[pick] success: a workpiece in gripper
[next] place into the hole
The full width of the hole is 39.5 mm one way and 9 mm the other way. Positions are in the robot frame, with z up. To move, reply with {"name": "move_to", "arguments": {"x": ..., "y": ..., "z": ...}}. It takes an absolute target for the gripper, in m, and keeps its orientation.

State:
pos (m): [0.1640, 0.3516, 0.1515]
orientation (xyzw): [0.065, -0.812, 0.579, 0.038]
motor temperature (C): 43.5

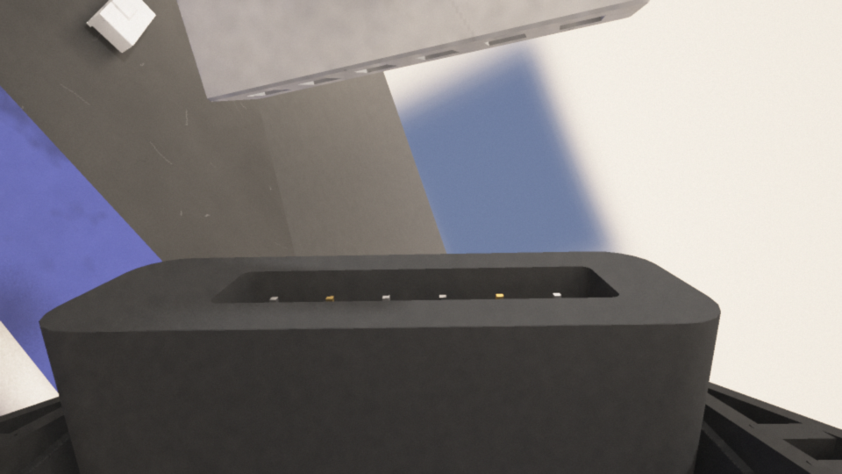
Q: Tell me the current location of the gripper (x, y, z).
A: [0.1640, 0.3516, 0.1515]
